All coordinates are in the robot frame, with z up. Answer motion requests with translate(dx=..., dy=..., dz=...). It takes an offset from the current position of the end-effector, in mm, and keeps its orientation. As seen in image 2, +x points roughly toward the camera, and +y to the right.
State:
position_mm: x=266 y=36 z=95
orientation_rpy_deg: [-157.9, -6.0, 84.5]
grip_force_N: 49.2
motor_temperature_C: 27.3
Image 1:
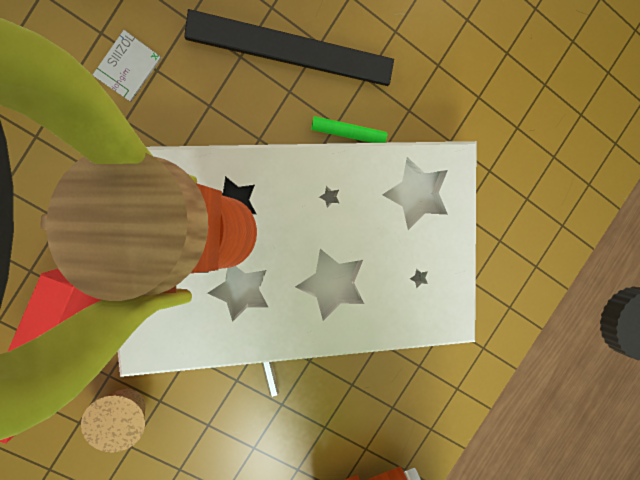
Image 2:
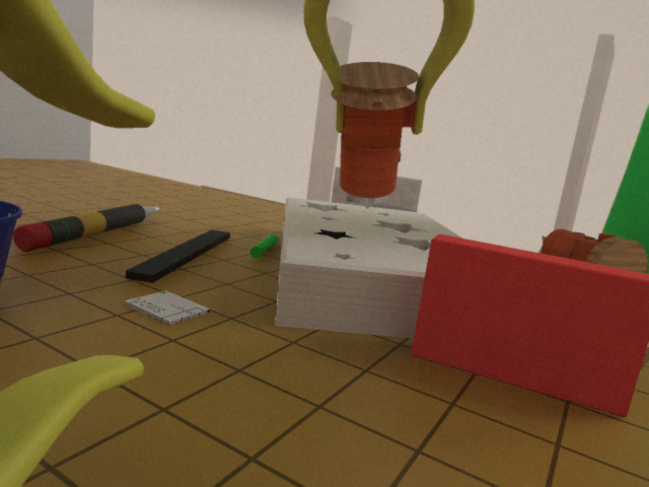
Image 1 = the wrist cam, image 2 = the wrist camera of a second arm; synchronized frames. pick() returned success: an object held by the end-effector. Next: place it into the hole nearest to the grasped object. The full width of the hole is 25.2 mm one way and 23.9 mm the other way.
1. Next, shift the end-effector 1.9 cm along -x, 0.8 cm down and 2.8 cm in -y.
translate(dx=-19, dy=-28, dz=-8)
